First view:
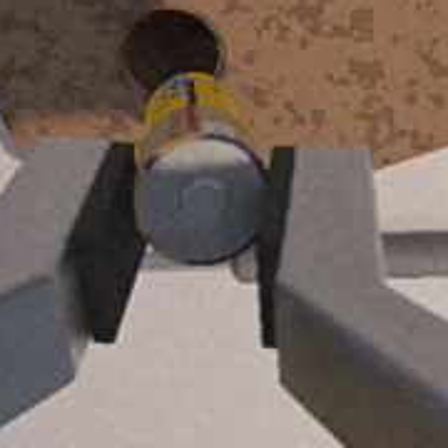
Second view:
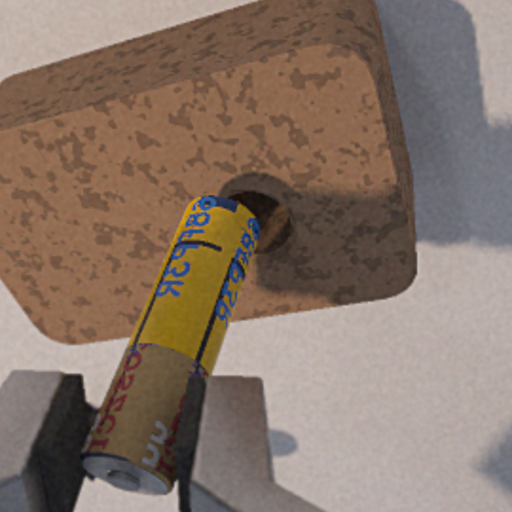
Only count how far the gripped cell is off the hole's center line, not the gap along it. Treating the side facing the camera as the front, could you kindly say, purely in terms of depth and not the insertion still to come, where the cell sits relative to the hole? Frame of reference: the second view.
In front of it

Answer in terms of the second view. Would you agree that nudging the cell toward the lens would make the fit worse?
Yes

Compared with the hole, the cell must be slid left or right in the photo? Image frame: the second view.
Right

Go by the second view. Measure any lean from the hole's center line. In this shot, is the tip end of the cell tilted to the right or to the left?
It's tilted to the right.

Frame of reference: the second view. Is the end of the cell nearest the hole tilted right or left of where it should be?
right

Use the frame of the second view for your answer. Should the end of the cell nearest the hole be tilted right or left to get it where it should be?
left

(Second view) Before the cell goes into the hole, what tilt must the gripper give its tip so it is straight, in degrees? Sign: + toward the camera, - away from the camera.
-14°

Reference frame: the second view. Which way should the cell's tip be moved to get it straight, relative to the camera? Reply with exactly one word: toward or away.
away
